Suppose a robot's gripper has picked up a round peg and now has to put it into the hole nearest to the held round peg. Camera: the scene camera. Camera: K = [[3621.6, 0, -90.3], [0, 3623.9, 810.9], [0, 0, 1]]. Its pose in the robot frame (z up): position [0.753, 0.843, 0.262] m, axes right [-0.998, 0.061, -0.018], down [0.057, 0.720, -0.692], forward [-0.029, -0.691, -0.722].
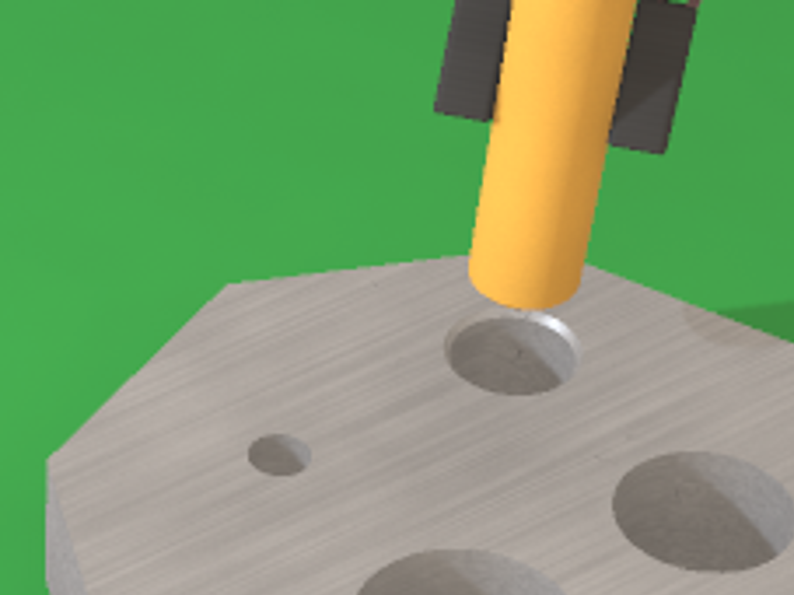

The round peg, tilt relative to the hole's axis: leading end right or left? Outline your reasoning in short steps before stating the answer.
Leading end at (523, 278)
50 mm back along its center line: (565, 48)
If it were straight, that would be at (553, 46)
The difference has a component of 12.2 px right
At about 5.89 px/mm, that's 12.2 / 5.89 = 2.1 mm
Its rear end leans asin(2.1 / 50) = 2° that way, so its leading end points left
=> left
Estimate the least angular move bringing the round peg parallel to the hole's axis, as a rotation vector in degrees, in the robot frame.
[1, 2, 0]
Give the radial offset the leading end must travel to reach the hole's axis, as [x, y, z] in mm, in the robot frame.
[-0.4, -2.1, 0.0]
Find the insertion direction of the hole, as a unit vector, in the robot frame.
[0.00, 0.00, -1.00]
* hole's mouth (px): (513, 350)
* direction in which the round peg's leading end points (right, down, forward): [-0.02, 0.68, 0.73]
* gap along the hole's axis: 18.5 mm
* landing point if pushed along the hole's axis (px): (513, 358)
